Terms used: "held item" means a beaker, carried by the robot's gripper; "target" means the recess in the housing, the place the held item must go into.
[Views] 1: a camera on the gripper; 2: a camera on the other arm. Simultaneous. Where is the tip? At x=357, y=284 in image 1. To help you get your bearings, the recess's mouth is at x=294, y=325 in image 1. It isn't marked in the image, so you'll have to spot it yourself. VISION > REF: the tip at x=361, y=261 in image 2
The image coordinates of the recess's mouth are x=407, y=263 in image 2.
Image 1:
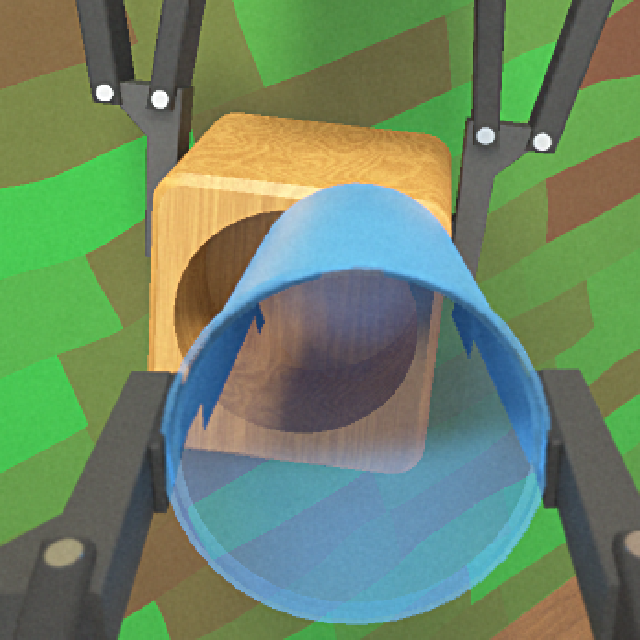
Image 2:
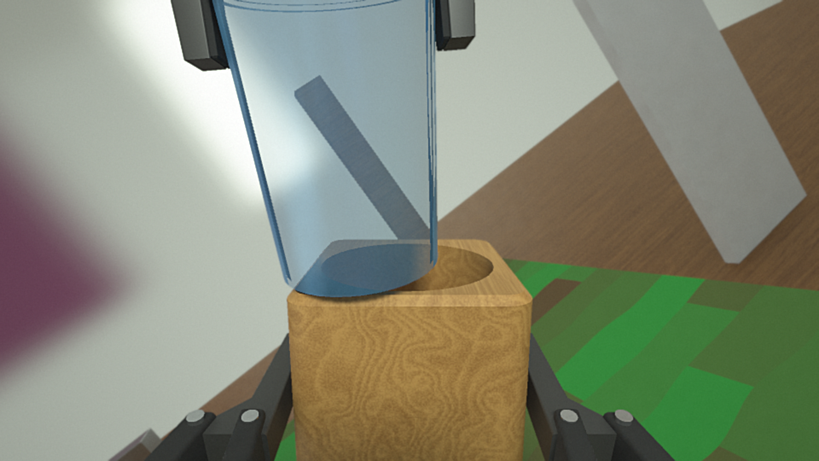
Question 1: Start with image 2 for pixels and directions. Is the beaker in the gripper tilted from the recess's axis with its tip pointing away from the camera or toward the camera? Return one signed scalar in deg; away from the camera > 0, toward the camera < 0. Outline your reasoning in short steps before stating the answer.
If it were straight, the beaker would be seen about 75° from end-on
It's seen about 68° from end-on
Its tail end leans 75 - 68 = 7° toward the camera, so its tip points away from the camera
So: 7
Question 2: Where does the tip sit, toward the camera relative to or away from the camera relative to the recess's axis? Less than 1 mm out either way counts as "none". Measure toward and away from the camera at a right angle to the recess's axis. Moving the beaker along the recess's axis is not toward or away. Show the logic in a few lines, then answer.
Image 2: tip at x=361, y=261, recess at x=407, y=263
Image 1: tip at x=357, y=284, recess at x=294, y=325
Let g be the gap along the axis, d the offset away from image 2's camera, and s the offset to the right in image 2
s ≈ -15.7 mm
In image 2 it looks 0.5 mm out along the axis: 0.96 g + 0.27 d + 0.01 s = 0.5
In image 1 it looks -13.8 mm out along the axis: 0.48 g + 0.84 d + 0.24 s = -13.8
Solving: g = 4.8 mm, d = -14.7 mm
So: toward
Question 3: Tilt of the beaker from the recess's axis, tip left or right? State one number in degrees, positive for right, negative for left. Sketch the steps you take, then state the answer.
Tip at x=361, y=261
50 mm back along its center line: x=340, y=101
If it were straight, that would be at x=357, y=101
The difference has a component of 15.5 px left
At about 3.41 px/mm, that's 15.5 / 3.41 = 4.5 mm
Its tail end leans asin(4.5 / 50) = 5° that way, so its tip points right
So: 5
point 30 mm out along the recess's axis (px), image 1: x=273, y=389
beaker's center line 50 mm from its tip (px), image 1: x=357, y=370
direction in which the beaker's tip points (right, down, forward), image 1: [-0.03, -0.18, 0.98]
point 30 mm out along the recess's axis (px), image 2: x=407, y=179
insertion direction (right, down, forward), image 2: [0.00, 0.98, 0.21]
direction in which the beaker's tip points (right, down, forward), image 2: [0.08, 0.94, 0.32]
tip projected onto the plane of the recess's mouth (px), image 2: x=361, y=275
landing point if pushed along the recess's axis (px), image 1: x=359, y=276
